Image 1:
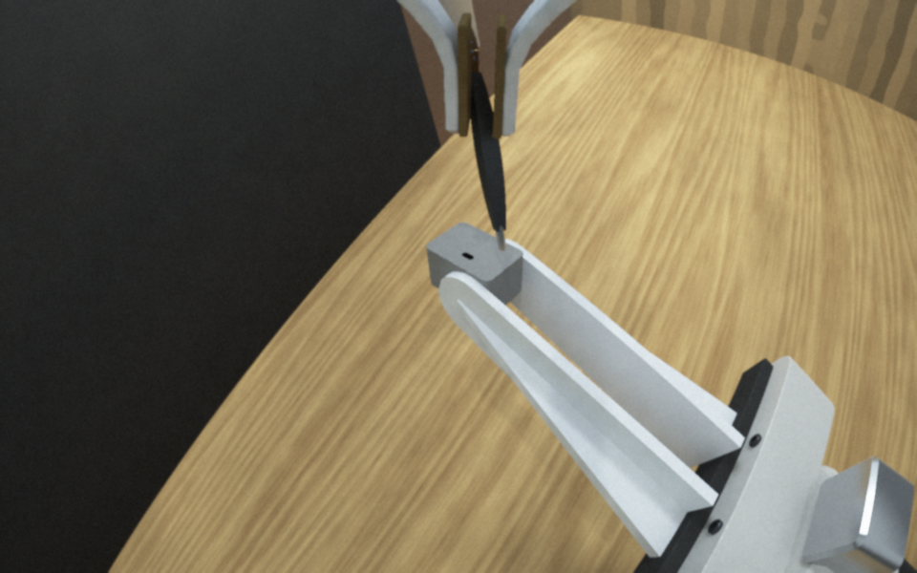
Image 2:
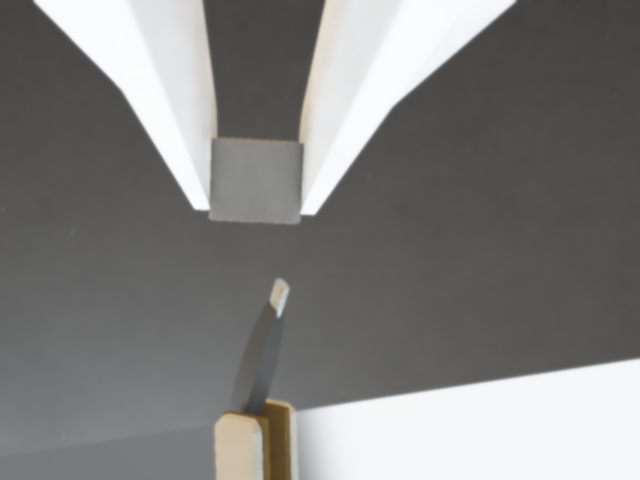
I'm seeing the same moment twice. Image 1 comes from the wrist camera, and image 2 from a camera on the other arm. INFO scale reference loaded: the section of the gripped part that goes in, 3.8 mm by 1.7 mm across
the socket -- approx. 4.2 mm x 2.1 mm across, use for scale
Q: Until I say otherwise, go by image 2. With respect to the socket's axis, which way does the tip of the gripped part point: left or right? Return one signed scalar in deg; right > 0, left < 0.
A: 11.4
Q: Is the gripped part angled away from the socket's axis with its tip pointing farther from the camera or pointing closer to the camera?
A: closer
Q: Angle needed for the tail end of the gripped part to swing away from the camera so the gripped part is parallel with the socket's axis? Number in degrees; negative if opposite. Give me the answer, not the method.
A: -19.4
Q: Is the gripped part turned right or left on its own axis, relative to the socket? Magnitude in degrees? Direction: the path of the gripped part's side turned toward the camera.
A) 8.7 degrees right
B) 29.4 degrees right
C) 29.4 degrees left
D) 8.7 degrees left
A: B
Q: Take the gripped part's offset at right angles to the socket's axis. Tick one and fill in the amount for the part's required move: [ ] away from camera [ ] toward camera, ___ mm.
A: Away from camera, 15.2 mm
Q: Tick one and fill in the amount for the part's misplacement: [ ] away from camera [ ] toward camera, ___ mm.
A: Toward camera, 15.2 mm
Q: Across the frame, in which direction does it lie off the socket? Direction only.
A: right
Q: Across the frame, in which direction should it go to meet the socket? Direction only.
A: left
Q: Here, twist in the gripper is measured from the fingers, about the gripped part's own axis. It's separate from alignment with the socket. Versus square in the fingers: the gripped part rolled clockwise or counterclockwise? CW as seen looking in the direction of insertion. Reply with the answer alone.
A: counterclockwise
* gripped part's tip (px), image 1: [502, 249]
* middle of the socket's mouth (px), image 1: [467, 256]
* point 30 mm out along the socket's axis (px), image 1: [463, 170]
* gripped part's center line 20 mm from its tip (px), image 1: [491, 176]
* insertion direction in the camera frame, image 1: [0.06, 0.72, 0.69]
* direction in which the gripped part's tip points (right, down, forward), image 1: [0.17, 0.92, 0.37]
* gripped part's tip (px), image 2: [282, 283]
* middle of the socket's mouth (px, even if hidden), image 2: [272, 214]
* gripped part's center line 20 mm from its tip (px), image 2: [260, 359]
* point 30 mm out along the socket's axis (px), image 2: [266, 343]
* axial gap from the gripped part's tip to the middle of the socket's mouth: 11.9 mm
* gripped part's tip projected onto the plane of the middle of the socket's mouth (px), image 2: [285, 225]
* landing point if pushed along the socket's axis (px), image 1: [501, 281]
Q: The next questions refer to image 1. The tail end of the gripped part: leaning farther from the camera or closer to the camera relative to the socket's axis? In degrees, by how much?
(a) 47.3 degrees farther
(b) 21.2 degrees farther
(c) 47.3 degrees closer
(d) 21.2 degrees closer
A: b
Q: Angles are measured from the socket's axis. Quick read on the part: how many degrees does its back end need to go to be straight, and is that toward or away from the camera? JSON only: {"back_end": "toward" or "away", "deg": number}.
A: {"back_end": "toward", "deg": 21.2}
